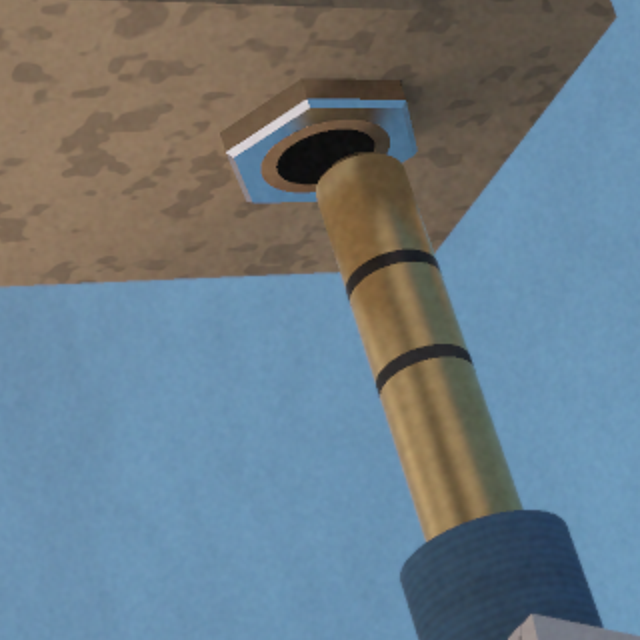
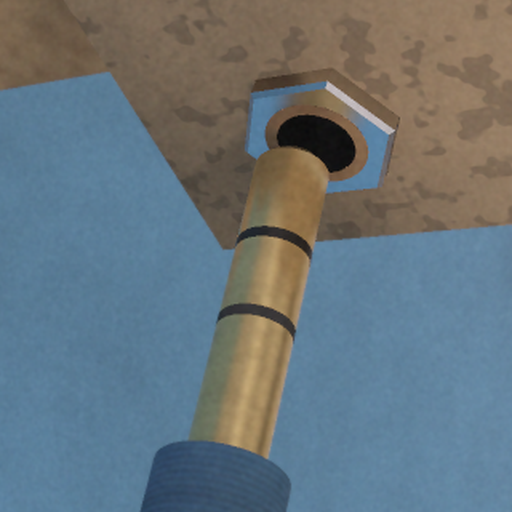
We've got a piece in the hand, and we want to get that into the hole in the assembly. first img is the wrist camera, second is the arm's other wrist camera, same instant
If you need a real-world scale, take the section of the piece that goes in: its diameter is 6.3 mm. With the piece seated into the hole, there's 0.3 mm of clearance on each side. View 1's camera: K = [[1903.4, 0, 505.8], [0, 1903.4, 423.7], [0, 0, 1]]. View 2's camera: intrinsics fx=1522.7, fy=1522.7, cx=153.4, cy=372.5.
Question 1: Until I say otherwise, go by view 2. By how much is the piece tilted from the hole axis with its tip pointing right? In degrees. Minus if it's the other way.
-6
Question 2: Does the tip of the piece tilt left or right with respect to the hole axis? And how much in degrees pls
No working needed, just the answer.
6° left
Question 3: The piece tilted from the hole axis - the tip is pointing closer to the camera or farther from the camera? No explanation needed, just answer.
closer
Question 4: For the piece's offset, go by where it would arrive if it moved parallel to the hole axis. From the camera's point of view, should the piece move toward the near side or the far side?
Toward the near side.
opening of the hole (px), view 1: (325, 156)
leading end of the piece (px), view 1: (357, 172)
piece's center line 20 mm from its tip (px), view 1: (438, 417)
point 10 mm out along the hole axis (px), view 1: (363, 284)
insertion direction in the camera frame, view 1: [-0.28, -0.90, 0.34]
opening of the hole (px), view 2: (316, 144)
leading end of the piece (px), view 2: (294, 162)
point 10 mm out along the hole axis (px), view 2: (283, 231)
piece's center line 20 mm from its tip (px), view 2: (247, 362)
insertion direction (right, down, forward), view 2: [0.32, -0.79, 0.52]
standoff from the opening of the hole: 1.5 mm
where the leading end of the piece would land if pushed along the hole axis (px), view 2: (299, 149)
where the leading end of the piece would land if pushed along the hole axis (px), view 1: (351, 153)
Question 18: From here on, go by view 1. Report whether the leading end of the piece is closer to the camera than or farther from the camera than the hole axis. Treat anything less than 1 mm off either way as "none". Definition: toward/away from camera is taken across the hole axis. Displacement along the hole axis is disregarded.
none
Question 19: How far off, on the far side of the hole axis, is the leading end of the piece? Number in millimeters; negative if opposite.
0.6
